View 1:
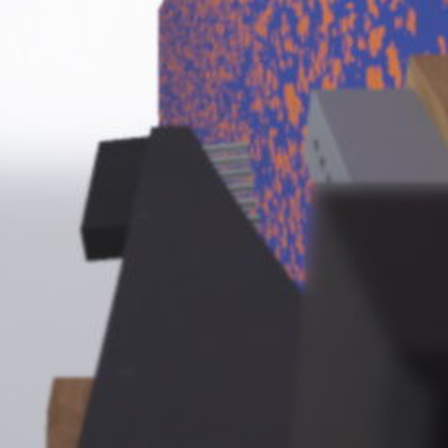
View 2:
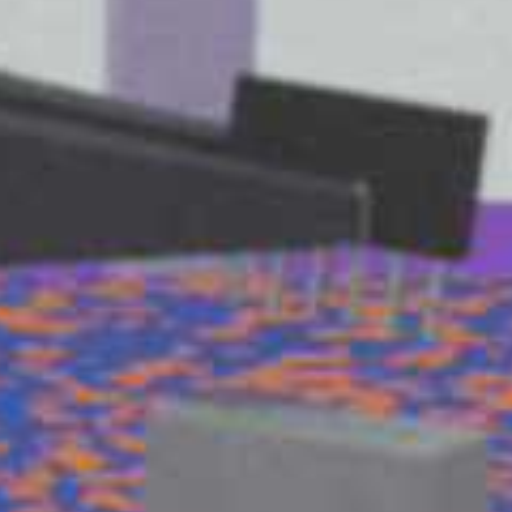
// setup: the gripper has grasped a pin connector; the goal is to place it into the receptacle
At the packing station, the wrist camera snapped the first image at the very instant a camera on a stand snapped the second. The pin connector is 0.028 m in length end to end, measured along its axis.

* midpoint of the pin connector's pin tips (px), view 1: x=253, y=179
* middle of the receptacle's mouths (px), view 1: x=332, y=191
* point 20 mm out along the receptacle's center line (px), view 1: x=215, y=191
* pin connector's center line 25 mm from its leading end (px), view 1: x=111, y=193
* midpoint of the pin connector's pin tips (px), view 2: x=330, y=320
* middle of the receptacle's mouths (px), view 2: x=317, y=420
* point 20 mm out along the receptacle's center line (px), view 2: x=319, y=264
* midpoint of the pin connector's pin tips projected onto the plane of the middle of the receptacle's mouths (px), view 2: x=329, y=423
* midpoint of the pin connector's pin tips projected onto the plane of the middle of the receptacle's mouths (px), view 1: x=329, y=179
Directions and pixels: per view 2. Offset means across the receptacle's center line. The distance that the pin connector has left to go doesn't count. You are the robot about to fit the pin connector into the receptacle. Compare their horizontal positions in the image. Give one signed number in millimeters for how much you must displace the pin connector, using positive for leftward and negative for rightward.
+1.4 mm
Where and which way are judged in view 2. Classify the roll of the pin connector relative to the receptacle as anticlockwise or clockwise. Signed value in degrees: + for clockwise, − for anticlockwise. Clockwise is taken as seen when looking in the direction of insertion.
-10
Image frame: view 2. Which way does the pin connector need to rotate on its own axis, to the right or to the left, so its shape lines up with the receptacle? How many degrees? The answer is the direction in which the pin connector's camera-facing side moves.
left, 10 deg
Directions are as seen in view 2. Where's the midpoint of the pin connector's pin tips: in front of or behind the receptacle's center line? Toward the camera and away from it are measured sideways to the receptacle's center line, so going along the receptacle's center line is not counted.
in front
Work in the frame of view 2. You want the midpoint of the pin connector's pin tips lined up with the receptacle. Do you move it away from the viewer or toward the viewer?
away
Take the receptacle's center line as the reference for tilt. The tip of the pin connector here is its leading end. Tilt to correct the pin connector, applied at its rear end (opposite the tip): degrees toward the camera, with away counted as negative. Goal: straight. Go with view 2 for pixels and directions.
7°
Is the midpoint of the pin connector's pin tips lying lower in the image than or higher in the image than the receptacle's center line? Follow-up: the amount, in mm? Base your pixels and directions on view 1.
higher, 2.0 mm
